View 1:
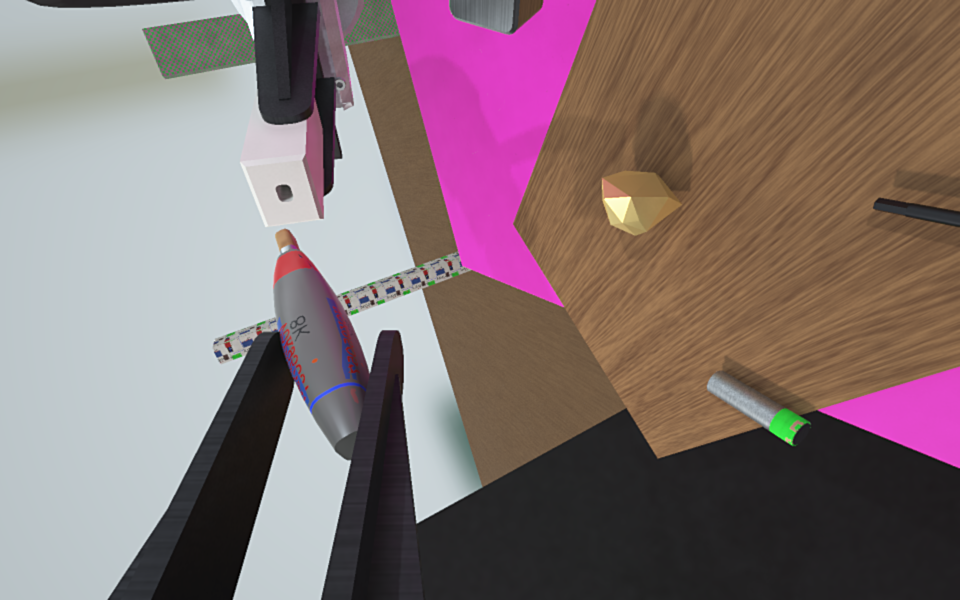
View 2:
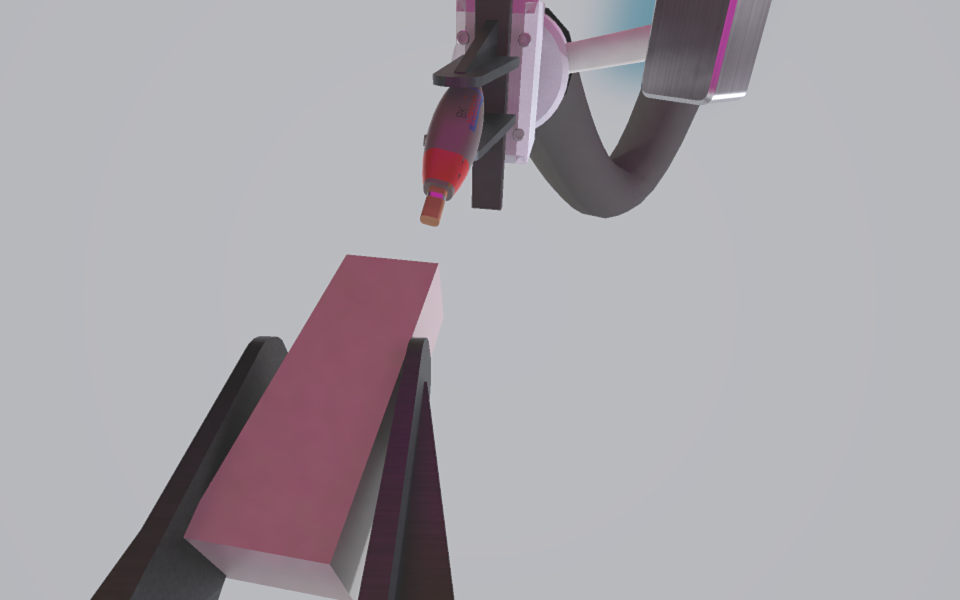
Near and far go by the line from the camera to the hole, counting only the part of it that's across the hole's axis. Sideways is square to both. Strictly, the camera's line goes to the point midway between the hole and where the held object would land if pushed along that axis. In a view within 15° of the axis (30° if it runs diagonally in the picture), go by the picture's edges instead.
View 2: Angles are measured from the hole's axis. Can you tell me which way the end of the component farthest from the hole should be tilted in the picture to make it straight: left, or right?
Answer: Right

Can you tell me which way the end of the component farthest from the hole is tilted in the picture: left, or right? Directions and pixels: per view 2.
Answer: Left

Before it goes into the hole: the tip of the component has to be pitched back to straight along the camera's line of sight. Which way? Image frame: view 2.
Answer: Toward the lens

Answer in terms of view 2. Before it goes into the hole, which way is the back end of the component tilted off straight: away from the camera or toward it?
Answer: The back end is tilted 12° toward the camera.

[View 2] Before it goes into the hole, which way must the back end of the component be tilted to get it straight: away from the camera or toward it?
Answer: The back end must be tilted 12° away from the camera.

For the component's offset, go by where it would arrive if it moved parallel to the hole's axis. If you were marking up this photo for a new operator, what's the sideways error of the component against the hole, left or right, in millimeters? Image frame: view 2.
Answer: Right, 0.7 mm

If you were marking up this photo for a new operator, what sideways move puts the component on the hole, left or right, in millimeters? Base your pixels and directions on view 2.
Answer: Left, 0.7 mm

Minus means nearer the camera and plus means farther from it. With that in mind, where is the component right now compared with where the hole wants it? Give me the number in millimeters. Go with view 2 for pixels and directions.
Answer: -2.0 mm

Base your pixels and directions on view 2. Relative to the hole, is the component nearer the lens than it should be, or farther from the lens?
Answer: Nearer
